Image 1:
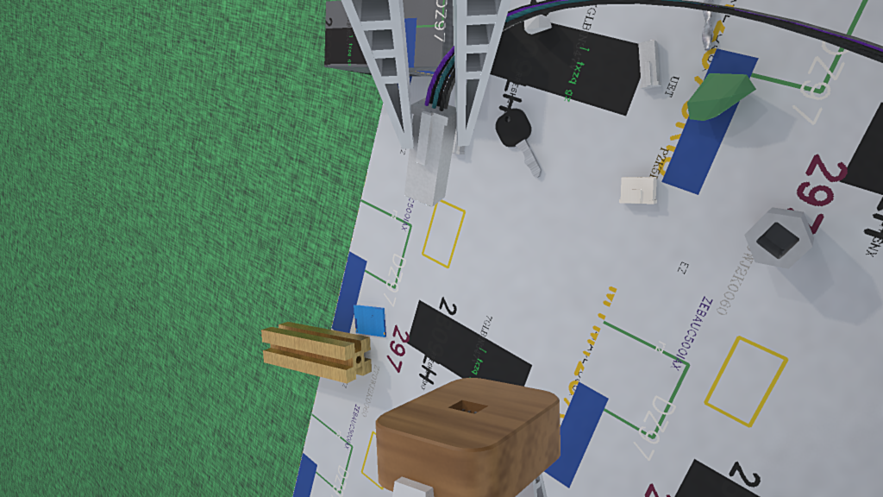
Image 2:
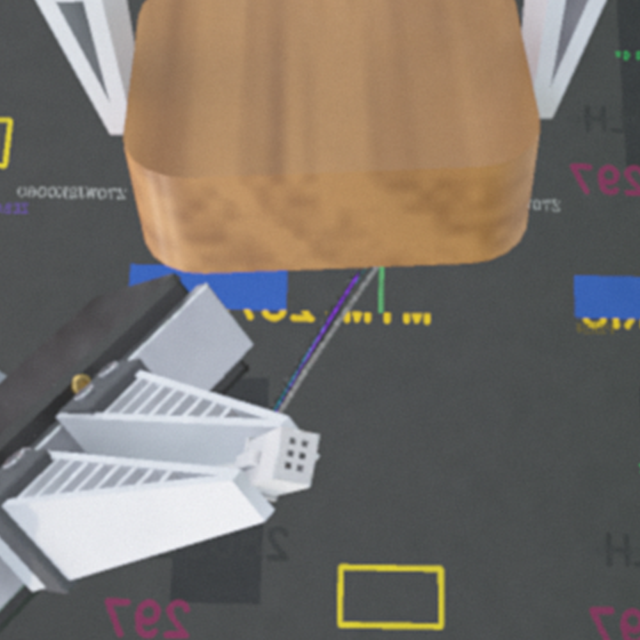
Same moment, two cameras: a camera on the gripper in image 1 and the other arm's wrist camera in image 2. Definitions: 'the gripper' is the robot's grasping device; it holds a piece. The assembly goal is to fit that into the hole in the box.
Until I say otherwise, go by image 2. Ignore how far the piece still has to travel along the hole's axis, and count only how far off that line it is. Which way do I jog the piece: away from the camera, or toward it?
away

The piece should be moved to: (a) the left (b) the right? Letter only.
b

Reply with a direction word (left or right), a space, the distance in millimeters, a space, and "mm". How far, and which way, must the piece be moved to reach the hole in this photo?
right 8 mm

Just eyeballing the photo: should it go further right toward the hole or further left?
It should go further right.

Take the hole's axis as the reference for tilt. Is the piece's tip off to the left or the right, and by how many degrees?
The right, 17°

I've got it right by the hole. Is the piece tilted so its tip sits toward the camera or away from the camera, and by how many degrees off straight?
Tip toward the camera, 28°
